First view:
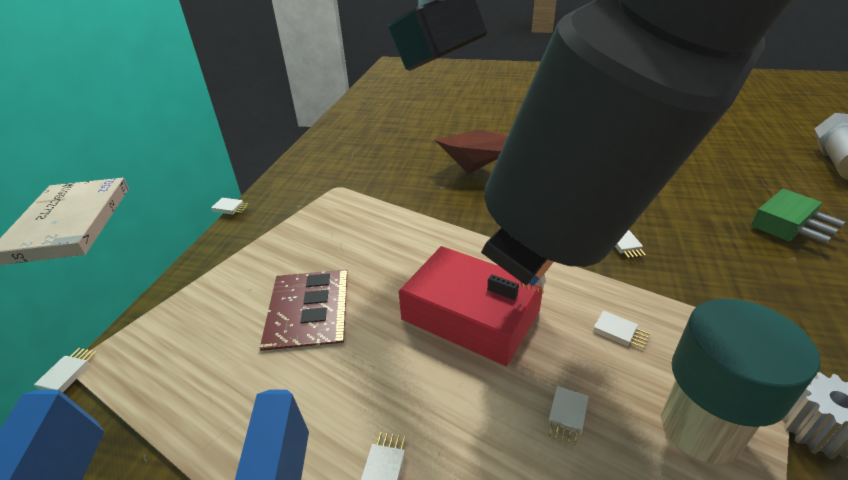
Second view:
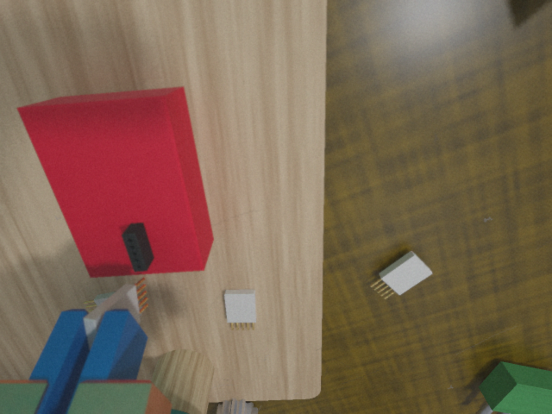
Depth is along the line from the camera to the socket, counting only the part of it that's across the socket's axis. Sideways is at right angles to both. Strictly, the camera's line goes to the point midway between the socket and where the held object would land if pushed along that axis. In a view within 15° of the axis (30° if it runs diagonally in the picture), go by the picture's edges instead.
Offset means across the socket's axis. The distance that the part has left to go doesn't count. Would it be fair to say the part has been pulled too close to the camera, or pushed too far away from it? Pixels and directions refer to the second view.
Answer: pushed
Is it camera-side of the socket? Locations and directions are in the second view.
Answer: No.
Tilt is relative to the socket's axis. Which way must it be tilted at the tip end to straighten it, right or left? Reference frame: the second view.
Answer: left
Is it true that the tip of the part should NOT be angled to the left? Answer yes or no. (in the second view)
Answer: no
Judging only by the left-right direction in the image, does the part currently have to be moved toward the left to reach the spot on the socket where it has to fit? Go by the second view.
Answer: Yes
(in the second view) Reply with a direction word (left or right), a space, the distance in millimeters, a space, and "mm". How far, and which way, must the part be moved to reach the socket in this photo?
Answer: left 9.2 mm
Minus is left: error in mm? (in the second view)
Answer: 9.2 mm
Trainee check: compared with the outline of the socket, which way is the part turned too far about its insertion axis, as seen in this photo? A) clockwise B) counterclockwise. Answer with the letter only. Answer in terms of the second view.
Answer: A
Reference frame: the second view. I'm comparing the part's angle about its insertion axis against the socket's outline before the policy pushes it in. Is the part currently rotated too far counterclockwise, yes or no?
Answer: No.
